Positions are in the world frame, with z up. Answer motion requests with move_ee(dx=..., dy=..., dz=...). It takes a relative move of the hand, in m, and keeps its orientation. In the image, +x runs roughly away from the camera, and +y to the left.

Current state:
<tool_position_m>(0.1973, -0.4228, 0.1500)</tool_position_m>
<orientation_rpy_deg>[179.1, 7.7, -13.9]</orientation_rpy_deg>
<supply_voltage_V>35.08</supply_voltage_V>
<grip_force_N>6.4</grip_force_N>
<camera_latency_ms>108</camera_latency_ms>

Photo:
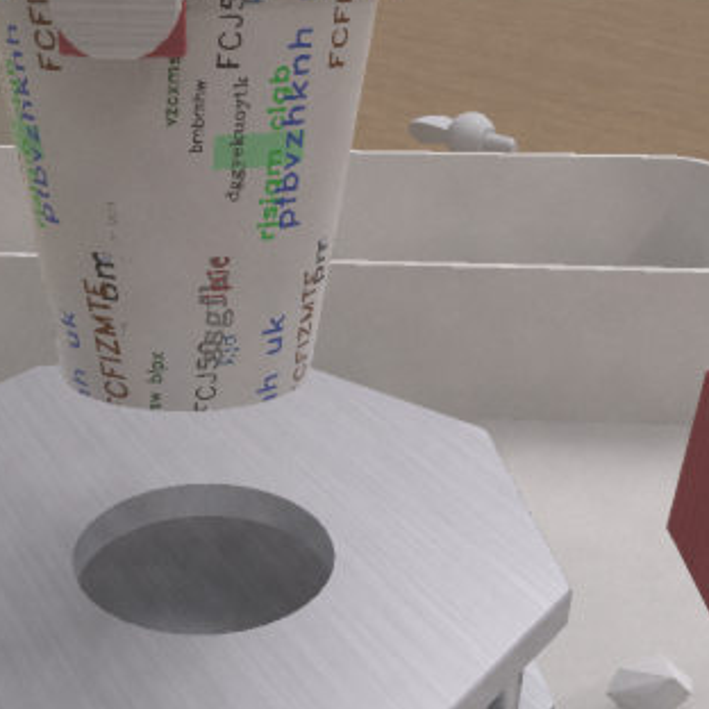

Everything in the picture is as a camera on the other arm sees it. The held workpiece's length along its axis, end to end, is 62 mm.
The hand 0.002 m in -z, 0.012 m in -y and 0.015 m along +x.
move_ee(dx=0.0150, dy=-0.0120, dz=-0.0020)
